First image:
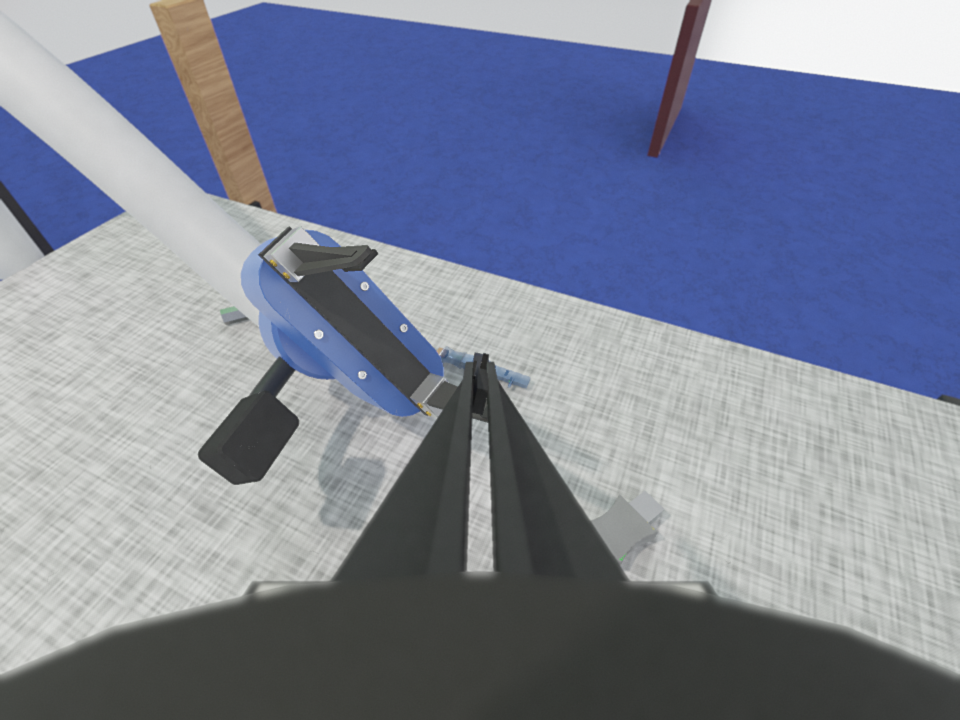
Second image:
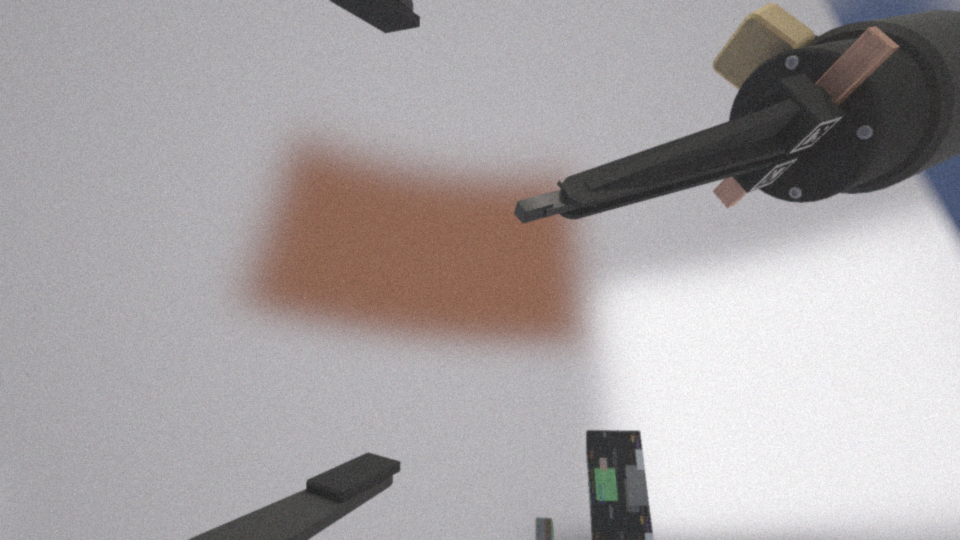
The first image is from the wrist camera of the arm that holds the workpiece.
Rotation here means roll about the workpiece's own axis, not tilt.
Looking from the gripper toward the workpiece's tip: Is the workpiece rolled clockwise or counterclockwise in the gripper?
clockwise
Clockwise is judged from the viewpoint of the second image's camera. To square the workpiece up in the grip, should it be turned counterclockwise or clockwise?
clockwise
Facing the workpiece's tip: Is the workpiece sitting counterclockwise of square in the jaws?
yes
